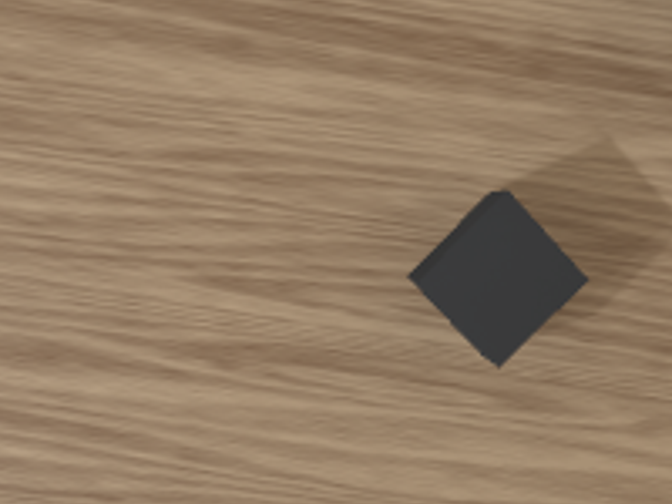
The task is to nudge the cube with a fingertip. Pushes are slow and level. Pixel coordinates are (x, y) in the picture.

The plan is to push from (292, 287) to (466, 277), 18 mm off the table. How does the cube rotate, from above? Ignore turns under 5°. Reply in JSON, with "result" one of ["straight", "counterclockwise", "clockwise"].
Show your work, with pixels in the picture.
In the picture, it goes mostly right.
The center of mass is at (493, 278). Projected to the push's height, it's at (497, 279).
The push's line passes through the center of mass.
Pushing right, through the center of mass, slides it with almost no turn.
Answer: {"result": "straight"}
